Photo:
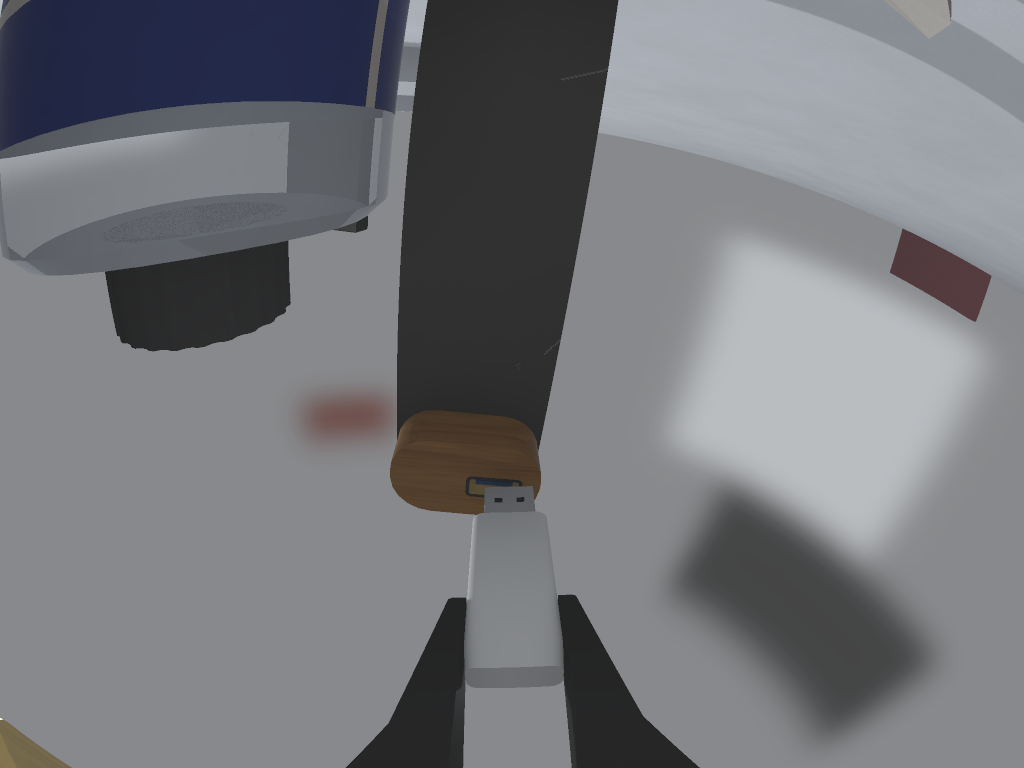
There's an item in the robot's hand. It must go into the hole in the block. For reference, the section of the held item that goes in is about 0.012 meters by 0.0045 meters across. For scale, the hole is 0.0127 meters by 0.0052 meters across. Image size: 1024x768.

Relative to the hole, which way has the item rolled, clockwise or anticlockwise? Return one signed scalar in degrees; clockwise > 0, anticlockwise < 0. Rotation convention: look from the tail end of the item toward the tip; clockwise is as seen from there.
-8

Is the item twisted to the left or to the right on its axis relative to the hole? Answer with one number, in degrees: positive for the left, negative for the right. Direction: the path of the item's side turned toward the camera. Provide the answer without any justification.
8

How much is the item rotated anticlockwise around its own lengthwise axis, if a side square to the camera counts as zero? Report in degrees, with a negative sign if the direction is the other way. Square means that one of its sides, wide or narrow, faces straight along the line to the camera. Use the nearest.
0

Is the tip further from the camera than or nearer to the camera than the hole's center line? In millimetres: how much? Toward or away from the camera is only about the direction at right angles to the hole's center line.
nearer, 0.4 mm

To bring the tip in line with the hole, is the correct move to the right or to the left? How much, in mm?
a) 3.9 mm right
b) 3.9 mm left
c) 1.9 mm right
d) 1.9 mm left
b

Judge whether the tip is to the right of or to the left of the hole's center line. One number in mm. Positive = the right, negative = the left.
3.9

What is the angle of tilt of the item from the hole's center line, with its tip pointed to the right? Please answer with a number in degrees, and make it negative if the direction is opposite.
1

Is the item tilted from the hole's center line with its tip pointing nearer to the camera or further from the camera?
further

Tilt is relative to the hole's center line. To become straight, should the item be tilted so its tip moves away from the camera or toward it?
It should be tilted so its tip moves toward the camera.
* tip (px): (509, 493)
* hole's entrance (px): (493, 488)
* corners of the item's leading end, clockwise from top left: (485, 486), (532, 485), (532, 499), (485, 500)
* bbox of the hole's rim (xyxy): [468, 478, 519, 497]
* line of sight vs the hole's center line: 43 degrees
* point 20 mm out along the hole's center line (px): (494, 547)
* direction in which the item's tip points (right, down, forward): [-0.02, -0.39, 0.92]
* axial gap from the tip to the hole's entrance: 2.5 mm
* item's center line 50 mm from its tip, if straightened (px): (517, 677)
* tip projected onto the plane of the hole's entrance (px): (508, 486)
